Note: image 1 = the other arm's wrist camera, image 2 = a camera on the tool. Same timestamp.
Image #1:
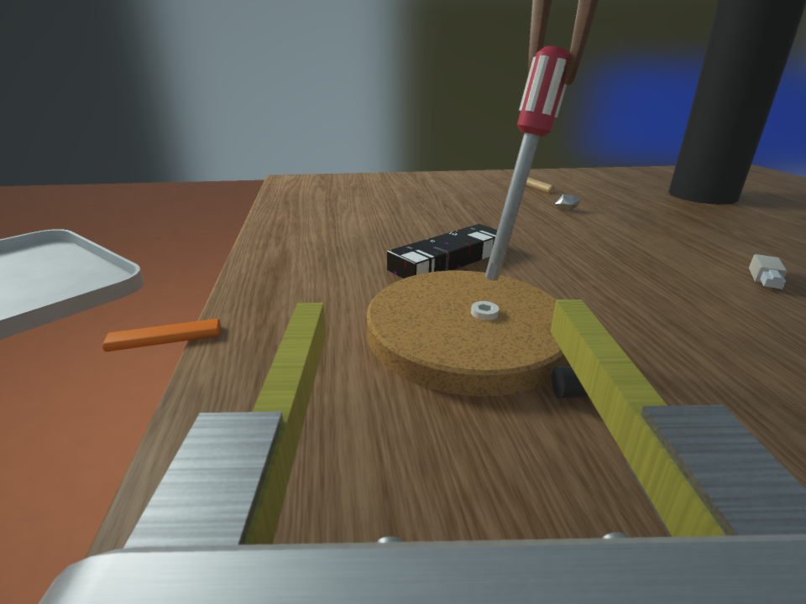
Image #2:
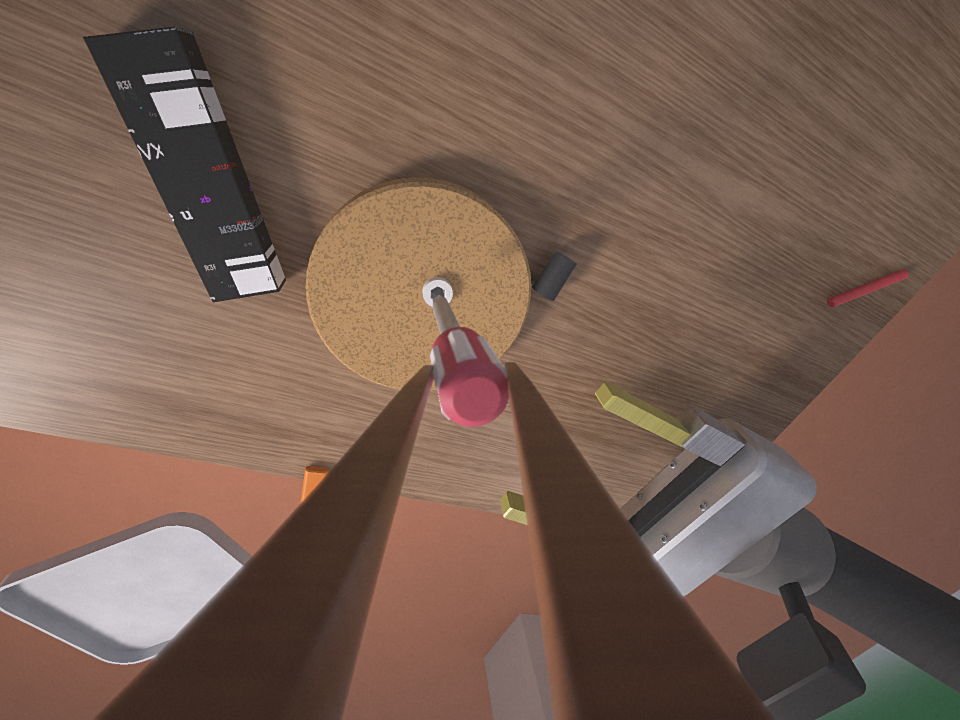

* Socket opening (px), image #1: (485, 307)
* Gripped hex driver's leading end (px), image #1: (491, 278)
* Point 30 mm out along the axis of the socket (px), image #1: (490, 261)
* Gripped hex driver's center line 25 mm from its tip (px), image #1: (502, 237)
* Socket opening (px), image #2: (437, 294)
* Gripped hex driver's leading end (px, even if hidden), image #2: (439, 302)
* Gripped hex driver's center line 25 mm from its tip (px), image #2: (443, 313)
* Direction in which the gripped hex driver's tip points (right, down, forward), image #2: [-0.16, -0.32, 0.93]
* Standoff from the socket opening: 18.1 mm
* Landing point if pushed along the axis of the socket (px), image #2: (436, 289)
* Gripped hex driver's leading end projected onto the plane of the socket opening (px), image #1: (488, 305)

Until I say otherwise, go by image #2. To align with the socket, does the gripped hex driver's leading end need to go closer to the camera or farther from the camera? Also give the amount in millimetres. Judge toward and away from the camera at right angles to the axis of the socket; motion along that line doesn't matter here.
2.9 mm farther

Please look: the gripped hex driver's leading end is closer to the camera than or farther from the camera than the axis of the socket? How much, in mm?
2.9 mm closer

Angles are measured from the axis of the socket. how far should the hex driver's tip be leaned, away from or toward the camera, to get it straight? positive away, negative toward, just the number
-13°

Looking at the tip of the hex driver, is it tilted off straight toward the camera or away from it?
Away

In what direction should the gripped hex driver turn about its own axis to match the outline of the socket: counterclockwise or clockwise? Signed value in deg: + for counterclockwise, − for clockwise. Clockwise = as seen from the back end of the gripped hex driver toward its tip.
-5

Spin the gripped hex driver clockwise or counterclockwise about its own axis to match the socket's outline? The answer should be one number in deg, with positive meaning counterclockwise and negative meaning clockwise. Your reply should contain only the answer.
-5
